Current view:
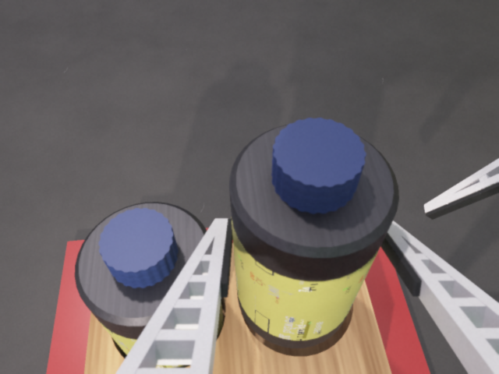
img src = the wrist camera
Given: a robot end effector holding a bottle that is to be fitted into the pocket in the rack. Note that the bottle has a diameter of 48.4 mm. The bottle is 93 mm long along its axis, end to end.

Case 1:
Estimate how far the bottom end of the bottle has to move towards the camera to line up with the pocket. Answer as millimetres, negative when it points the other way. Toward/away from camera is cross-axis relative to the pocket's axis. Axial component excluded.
-2.8
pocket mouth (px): [296, 297]
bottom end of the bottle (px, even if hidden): [292, 292]
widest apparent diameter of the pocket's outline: 115 px
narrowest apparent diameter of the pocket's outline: 106 px
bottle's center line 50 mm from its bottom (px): [303, 234]
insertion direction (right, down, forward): [0.01, 0.59, 0.80]
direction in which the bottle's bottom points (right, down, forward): [0.01, 0.60, 0.80]
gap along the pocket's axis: 11.3 mm
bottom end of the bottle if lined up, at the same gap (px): [298, 287]
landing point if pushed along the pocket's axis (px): [290, 302]
